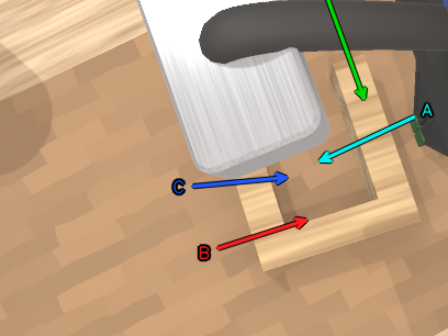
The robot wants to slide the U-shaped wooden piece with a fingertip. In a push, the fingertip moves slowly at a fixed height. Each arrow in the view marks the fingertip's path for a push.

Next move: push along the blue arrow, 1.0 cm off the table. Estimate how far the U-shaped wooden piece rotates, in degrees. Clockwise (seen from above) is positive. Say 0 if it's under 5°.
0
